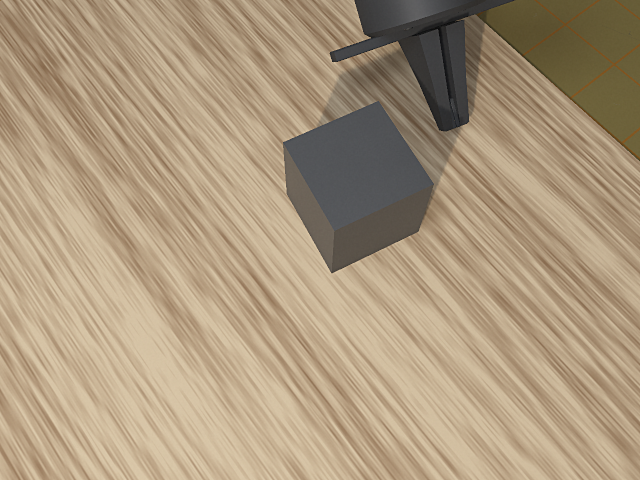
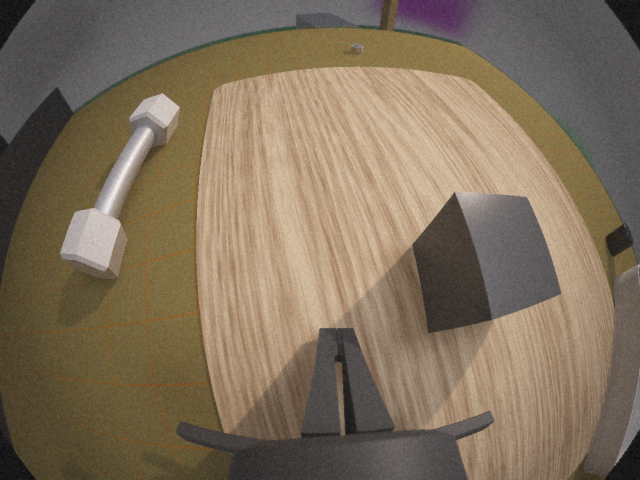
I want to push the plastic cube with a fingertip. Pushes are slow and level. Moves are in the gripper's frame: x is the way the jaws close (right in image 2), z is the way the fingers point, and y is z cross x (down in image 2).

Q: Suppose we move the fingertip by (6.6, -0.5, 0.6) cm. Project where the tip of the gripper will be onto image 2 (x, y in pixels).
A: (447, 310)

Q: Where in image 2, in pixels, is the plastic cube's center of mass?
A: (483, 267)

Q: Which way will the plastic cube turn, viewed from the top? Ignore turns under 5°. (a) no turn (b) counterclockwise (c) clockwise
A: b
